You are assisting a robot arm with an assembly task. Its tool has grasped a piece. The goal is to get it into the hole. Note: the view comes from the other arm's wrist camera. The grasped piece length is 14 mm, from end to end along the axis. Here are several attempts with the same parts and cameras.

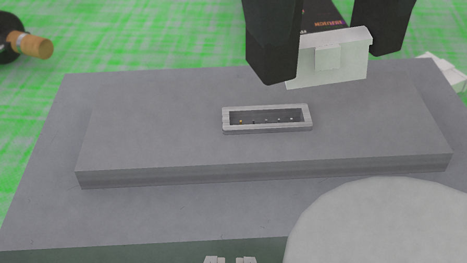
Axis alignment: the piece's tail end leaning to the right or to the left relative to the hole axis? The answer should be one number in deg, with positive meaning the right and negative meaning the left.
-6
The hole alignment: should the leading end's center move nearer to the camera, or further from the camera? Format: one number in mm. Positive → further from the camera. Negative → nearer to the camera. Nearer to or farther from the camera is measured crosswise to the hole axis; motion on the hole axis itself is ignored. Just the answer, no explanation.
-4.9
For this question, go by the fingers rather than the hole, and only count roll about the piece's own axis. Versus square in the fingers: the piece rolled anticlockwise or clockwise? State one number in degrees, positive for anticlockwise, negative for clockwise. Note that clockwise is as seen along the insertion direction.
-19

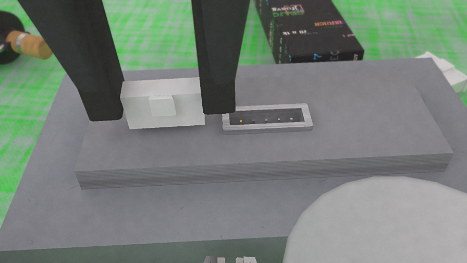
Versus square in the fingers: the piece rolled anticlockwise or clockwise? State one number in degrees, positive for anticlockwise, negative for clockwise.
0

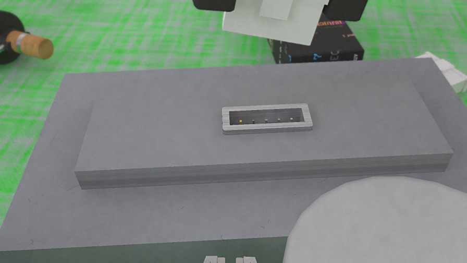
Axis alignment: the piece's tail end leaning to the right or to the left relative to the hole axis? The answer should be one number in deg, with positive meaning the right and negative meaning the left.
12
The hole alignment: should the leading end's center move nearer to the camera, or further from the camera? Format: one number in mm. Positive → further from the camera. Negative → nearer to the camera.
2.2

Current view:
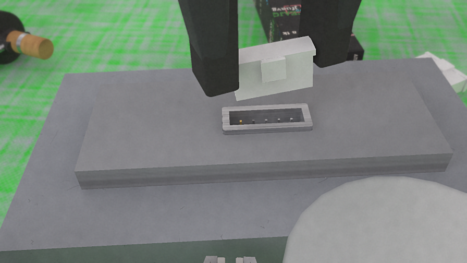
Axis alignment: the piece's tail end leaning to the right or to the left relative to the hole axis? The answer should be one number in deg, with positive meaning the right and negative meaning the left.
-6
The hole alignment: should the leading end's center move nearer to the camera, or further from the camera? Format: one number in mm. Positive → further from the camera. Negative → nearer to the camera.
-2.5
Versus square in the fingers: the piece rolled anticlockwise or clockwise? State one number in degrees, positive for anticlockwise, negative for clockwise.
-14

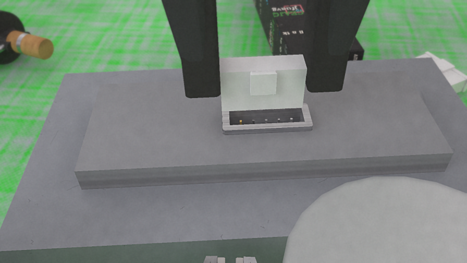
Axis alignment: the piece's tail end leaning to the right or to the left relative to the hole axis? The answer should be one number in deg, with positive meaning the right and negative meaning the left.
0
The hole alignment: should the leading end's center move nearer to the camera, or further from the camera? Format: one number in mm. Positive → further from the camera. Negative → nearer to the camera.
5.2
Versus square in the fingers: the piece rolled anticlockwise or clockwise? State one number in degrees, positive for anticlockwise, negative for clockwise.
0

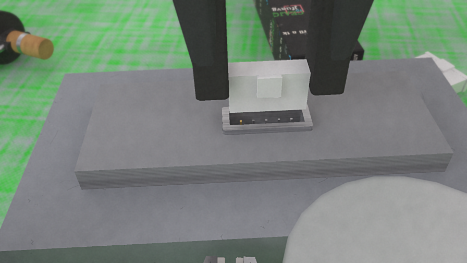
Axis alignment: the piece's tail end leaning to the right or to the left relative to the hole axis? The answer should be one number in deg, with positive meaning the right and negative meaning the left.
0
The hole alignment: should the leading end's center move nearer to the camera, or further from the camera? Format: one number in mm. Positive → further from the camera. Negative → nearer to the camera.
0.0
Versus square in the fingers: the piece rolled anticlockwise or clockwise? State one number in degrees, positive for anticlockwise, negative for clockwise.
0

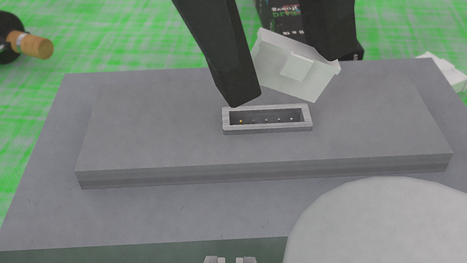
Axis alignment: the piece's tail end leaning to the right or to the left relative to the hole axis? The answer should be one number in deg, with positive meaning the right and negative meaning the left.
24
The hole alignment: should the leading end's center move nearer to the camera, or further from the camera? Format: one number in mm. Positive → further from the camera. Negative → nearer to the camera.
-0.9
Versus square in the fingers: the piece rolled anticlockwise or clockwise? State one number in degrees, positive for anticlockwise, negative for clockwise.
-26
